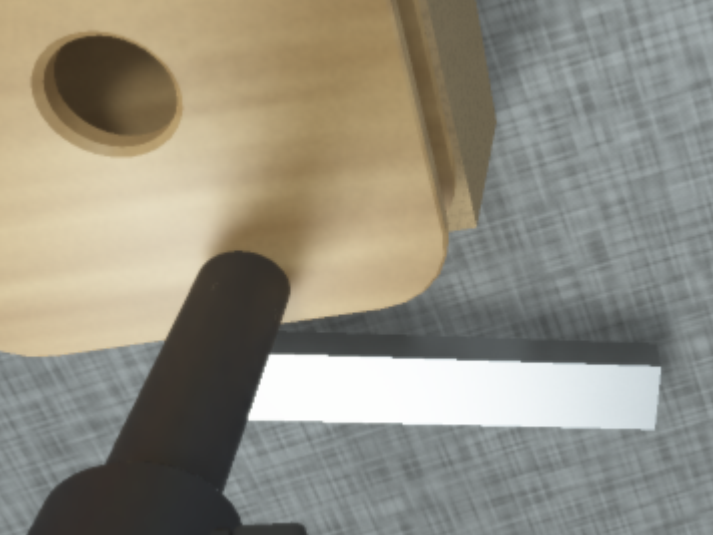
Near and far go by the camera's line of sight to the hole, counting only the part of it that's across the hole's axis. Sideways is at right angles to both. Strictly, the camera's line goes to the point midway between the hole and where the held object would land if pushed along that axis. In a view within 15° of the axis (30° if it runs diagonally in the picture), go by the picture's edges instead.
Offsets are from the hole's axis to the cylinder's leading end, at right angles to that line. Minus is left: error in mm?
22.2 mm
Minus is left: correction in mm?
-22.2 mm
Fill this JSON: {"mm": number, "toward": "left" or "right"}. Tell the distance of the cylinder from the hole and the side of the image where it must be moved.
{"mm": 22.2, "toward": "left"}
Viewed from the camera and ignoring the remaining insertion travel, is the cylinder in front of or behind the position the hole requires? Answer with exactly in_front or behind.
behind
